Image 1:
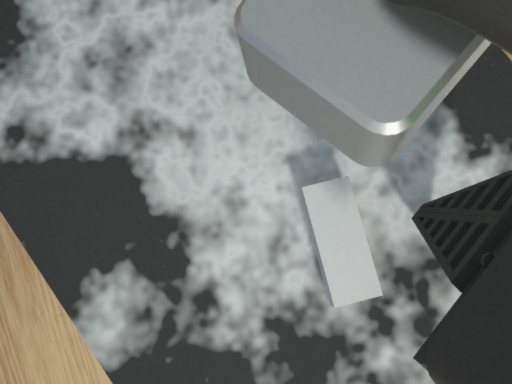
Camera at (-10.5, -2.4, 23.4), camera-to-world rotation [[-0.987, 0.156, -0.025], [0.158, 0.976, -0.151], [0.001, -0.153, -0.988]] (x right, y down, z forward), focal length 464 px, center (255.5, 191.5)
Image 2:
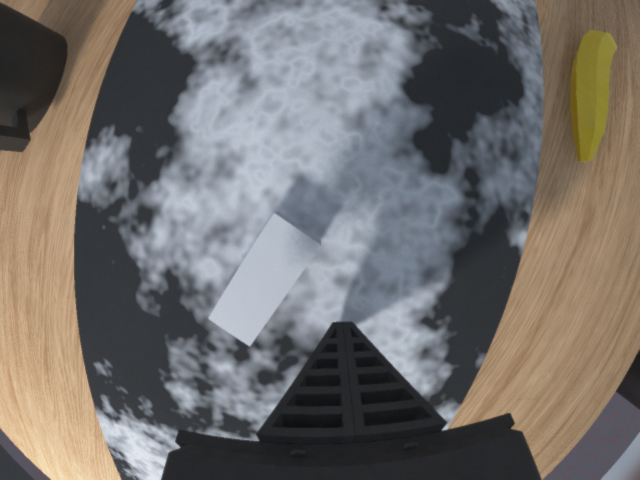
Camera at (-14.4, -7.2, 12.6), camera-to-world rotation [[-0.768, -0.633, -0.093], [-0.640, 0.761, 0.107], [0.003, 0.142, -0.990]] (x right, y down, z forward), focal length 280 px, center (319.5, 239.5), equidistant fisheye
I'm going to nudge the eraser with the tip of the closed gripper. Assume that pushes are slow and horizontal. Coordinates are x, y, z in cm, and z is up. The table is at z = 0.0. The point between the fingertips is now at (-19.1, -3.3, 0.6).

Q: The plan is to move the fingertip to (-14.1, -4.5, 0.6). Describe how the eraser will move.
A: It slides, and turns counterclockwise by about 35° (seen from above).
